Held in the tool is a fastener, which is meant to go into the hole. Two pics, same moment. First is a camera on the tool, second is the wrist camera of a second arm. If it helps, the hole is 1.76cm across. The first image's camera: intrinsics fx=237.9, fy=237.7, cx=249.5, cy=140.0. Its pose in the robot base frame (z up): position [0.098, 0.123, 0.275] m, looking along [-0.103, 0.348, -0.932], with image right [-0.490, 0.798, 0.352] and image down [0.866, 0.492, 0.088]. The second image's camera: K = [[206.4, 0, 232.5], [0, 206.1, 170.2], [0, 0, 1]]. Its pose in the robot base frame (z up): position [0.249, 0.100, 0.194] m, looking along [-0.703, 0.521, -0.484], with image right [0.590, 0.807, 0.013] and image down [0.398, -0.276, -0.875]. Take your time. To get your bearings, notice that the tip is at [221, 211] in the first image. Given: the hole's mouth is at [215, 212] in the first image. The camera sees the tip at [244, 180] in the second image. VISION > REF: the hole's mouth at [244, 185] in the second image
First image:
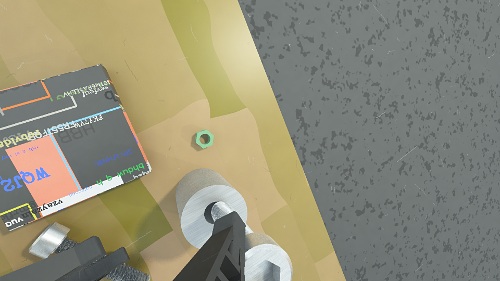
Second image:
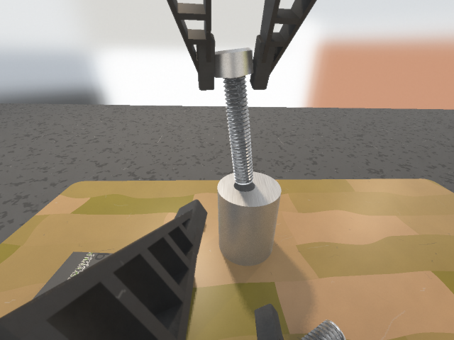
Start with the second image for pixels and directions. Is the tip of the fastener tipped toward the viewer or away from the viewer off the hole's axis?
Away
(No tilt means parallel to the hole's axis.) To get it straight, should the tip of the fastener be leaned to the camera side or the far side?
Lean it 2° to the camera side.
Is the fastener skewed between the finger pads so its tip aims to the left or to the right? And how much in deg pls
Right, 7°
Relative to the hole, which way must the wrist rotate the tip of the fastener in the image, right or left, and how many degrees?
Left, 7 degrees
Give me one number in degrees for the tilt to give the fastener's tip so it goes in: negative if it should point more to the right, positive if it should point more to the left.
+7°
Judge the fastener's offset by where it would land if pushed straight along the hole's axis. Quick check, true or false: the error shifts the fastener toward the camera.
False
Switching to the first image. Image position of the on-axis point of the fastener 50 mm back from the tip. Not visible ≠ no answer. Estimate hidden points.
[237, 235]
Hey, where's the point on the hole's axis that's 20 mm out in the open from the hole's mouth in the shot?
[222, 223]
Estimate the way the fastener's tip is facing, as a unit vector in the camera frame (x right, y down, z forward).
[-0.29, 0.01, 0.96]
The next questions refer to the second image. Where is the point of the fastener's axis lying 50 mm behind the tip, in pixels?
[238, 121]
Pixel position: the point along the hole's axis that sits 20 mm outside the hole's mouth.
[245, 163]
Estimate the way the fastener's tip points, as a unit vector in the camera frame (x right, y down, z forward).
[0.11, 0.86, 0.50]
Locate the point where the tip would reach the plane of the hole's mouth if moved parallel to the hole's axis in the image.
[243, 183]
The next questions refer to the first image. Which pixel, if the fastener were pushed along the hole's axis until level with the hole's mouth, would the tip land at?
[220, 209]
